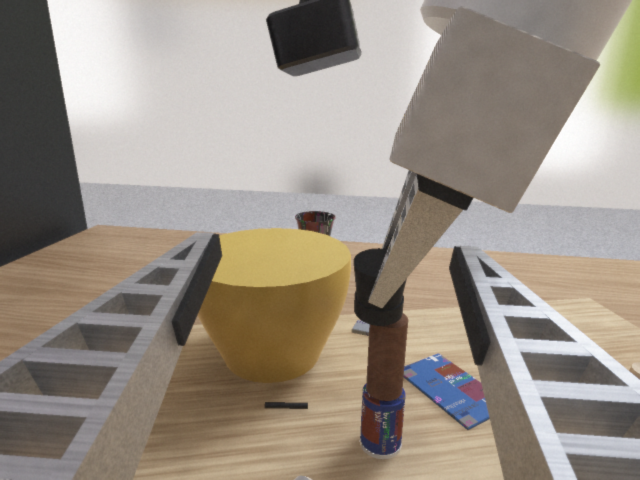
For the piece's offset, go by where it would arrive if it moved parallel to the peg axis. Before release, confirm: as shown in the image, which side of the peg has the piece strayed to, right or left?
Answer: Left
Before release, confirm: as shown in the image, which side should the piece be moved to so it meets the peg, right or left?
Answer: Right
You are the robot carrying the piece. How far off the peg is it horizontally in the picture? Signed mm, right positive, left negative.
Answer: -6.2 mm
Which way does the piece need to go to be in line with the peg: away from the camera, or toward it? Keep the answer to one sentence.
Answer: It needs to go away from the camera.
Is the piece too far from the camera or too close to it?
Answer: Too close to the camera, by 3.9 mm.
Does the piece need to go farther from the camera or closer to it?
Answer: Farther from the camera, by 3.9 mm.
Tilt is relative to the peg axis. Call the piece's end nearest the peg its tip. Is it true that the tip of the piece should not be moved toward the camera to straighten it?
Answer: No
